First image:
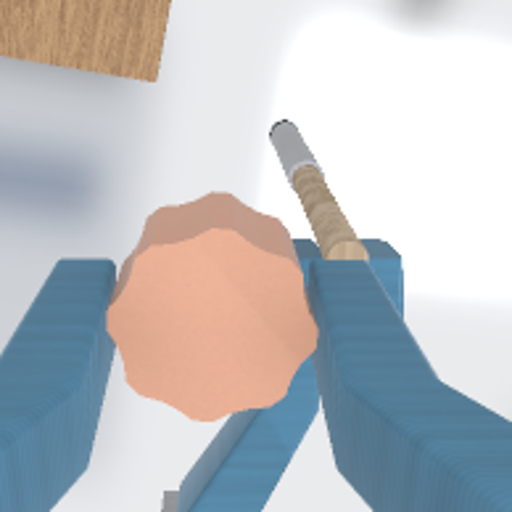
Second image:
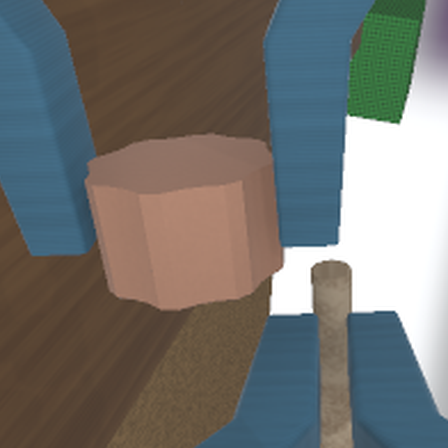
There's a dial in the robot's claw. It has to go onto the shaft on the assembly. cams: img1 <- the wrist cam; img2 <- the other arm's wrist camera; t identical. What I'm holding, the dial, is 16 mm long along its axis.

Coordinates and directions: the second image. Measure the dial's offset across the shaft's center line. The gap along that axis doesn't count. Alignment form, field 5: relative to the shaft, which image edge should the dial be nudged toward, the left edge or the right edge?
Right edge
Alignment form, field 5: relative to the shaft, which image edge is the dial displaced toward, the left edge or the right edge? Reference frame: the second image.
Left edge
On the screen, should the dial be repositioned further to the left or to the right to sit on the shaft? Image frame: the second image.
It should be repositioned further to the right.
